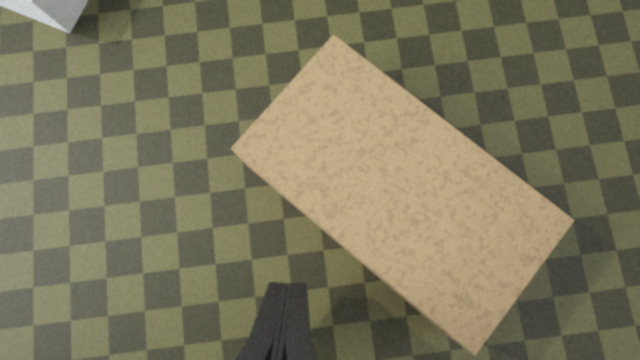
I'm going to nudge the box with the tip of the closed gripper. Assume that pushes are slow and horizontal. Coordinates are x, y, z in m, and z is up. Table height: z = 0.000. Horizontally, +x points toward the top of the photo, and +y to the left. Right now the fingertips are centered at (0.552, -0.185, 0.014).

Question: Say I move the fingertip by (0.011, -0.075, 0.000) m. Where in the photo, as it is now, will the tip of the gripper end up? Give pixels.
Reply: (530, 274)

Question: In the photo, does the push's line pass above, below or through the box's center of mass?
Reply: Below it

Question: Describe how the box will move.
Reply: It slides, and turns counterclockwise by about 35° (seen from above).

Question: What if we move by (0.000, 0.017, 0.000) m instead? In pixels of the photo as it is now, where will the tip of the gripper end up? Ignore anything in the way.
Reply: (234, 311)

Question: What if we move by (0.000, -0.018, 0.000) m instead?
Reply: (346, 311)
